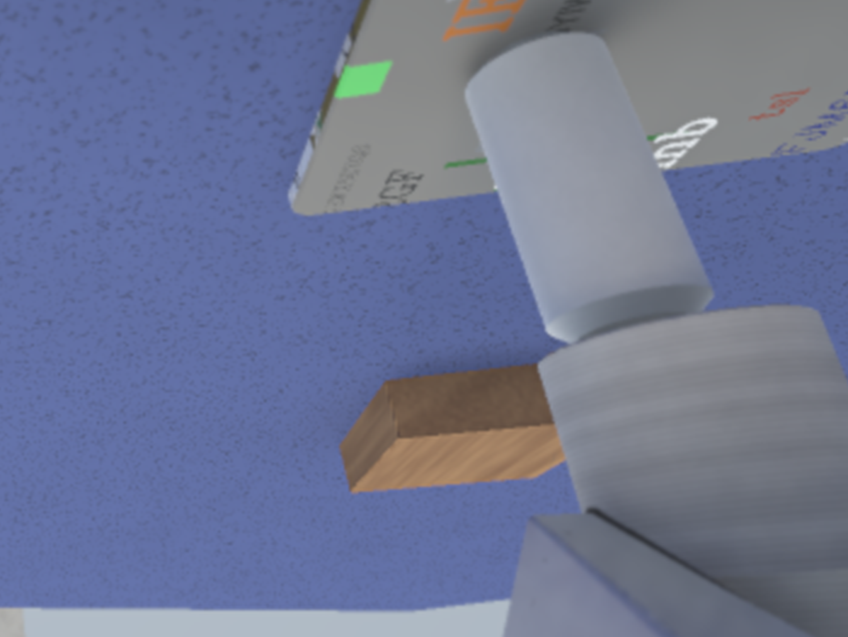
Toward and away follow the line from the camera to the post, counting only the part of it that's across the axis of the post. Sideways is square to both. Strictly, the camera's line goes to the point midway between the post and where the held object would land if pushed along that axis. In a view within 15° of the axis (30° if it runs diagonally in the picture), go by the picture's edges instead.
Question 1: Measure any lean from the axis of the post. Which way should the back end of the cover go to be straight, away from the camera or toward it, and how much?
Toward the camera, 3.8 degrees.
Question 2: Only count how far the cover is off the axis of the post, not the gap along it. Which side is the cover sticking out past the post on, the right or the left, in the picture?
right
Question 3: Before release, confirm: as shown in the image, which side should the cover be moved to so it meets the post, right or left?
Left
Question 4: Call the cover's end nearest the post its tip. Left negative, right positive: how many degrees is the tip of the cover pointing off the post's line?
1.9°
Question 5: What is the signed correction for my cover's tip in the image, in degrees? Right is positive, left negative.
-1.9°
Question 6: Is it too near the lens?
Yes
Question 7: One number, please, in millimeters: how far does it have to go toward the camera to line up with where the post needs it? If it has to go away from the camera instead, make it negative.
-4 mm
